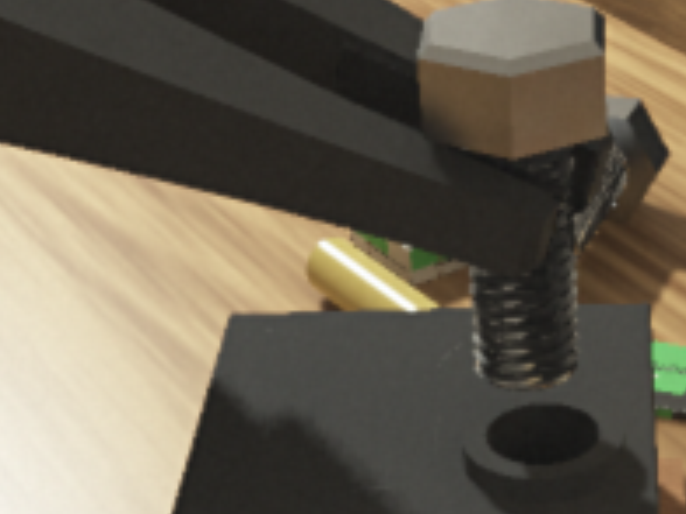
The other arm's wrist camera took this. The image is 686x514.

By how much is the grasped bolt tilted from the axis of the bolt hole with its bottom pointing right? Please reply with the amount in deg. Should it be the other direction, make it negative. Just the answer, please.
-0.5
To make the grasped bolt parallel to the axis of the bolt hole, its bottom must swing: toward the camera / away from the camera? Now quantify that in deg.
1.4 degrees away
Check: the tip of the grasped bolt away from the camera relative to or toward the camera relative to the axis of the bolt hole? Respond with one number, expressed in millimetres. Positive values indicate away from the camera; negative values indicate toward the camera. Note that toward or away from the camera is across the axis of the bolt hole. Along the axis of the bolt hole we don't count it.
+4.3
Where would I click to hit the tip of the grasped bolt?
[526, 367]
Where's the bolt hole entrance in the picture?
[542, 433]
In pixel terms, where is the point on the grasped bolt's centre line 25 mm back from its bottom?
[520, 212]
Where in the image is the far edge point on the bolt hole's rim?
[541, 403]
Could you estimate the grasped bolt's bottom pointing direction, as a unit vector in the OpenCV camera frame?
[0.03, 0.78, 0.63]
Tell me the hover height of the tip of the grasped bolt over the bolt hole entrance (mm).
9.2
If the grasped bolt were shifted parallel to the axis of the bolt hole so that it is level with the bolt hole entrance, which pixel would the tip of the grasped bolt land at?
[529, 419]
